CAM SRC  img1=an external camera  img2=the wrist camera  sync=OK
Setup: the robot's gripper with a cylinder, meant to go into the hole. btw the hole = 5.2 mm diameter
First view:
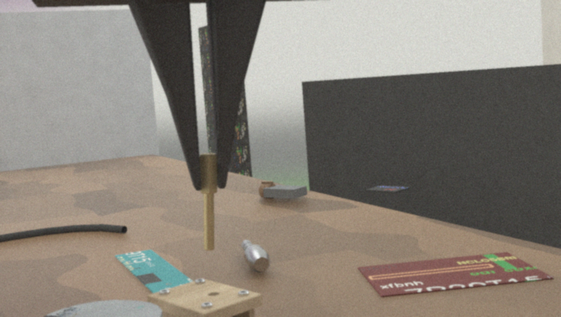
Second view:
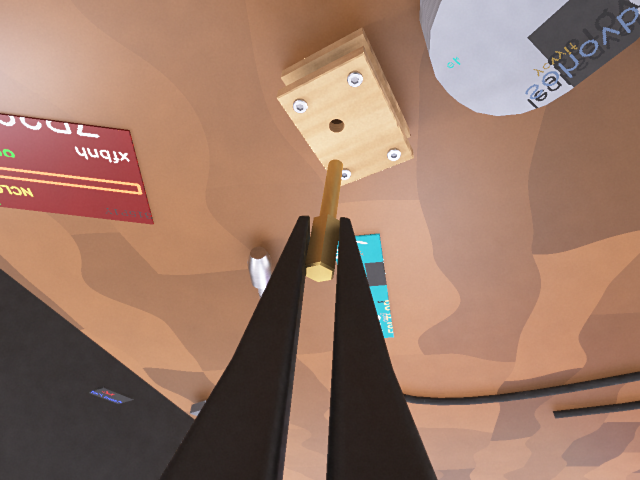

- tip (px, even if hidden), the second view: x=335, y=164
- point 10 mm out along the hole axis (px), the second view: x=335, y=144
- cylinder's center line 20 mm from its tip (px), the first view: x=208, y=203
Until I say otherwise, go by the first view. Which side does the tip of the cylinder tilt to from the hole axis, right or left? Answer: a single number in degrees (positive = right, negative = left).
-4
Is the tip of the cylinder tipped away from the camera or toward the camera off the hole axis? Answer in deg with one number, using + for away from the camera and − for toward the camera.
-1
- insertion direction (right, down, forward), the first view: [0.07, 0.99, 0.11]
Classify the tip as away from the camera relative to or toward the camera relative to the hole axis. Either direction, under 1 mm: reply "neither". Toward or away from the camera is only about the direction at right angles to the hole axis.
neither
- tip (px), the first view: x=209, y=249
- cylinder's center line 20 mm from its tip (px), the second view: x=328, y=211
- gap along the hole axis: 19.2 mm
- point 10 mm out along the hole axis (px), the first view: x=211, y=271
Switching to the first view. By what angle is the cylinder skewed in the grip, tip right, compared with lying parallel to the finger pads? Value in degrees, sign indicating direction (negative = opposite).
-3
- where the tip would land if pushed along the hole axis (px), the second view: x=337, y=127
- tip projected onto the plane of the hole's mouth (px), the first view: x=213, y=293
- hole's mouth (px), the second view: x=336, y=125
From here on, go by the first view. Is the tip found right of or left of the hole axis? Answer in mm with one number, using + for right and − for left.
-0.2
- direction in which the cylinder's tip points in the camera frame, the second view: [0.12, -0.75, 0.65]
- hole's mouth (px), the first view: x=213, y=294
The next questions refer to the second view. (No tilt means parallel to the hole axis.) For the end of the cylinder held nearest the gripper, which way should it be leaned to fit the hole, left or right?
right
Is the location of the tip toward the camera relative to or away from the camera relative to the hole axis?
away
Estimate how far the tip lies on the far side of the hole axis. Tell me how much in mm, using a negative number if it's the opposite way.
0.7
